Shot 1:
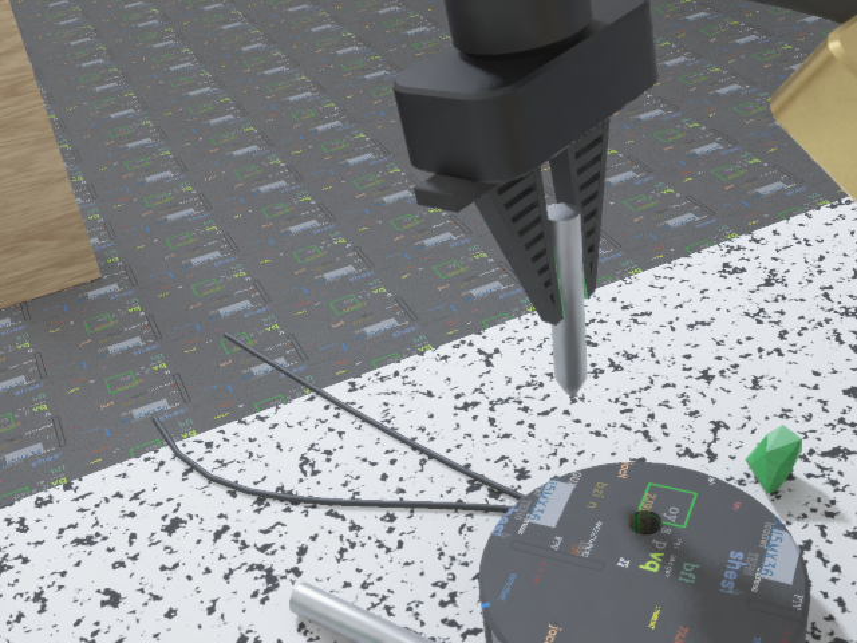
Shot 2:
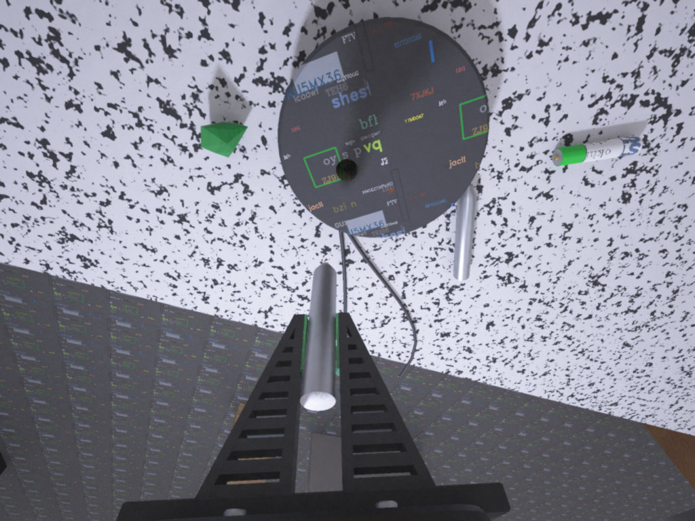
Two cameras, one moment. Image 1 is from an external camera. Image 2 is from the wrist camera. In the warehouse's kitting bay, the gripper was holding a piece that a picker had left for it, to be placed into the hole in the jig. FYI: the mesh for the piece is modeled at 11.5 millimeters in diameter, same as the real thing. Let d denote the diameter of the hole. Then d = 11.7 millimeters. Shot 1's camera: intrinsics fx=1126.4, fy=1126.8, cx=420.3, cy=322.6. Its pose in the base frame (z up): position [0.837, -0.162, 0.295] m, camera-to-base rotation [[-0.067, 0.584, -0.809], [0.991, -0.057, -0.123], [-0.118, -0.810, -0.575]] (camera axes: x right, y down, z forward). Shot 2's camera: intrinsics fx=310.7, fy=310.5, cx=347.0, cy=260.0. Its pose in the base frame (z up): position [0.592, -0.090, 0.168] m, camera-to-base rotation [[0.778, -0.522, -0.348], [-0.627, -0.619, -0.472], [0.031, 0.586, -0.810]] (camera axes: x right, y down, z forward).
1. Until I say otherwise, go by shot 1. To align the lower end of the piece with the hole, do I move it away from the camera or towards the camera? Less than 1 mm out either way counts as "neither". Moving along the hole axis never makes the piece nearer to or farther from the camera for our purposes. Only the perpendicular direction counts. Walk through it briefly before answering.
Shot 1: tip at (571, 391), hole at (645, 522)
Shot 2: tip at (325, 265), hole at (346, 170)
Let g be the gap along the axis, d the offset away from shot 1's camera, and s the offset to the right in shot 1
s ≈ -23.9 mm
In shot 1 it looks 44.9 mm out along the axis: 0.7 g + 0.72 d + 0.03 s = 44.9
In shot 2 it looks -15.1 mm across the axis (right is positive): -0.85 d - 0.52 s = -15.1
Solving: g = 31.9 mm, d = 32.4 mm
Answer: towards
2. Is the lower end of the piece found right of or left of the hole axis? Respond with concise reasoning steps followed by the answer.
Tip at (571, 391), hole at (645, 522)
Gap along the axis ≈ 32.2 mm
Pushed straight in, it lands at (575, 459)
Its miss has a component of 67.9 px left
Scale that way ≈ 2.84 px/mm
Offset = 67.9 / 2.84 = 23.9 mm
Answer: left
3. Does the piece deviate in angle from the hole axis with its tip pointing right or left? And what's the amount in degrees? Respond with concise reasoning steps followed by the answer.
Tip at (571, 391)
50 mm back along its center line: (565, 272)
If it were straight, that would be at (565, 273)
The difference has a component of 0.0 px left
At about 3.07 px/mm, that's 0.0 / 3.07 = 0.0 mm
Its tail end leans asin(0.0 / 50) = 0° that way
Answer: 0°
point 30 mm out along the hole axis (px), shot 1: (644, 457)
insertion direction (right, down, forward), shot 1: [0.12, 0.81, 0.57]
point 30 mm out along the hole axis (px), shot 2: (348, 193)
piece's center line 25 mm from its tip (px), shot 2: (323, 299)
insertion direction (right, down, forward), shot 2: [-0.03, -0.59, 0.81]
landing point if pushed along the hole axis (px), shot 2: (326, 233)
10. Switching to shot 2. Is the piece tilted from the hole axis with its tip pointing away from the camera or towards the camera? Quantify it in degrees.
0°
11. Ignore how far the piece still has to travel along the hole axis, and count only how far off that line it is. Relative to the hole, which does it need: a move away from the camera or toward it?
toward
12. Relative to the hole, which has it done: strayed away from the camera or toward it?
away
